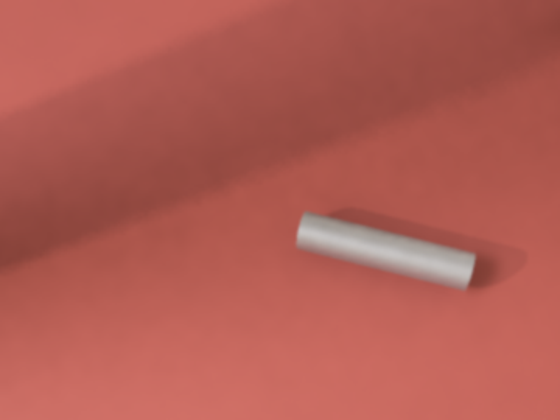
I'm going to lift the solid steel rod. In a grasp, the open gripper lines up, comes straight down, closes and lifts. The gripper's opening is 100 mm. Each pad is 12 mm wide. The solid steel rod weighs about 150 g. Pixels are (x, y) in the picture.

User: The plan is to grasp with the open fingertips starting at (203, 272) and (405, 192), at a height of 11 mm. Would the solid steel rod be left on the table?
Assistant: Yes.
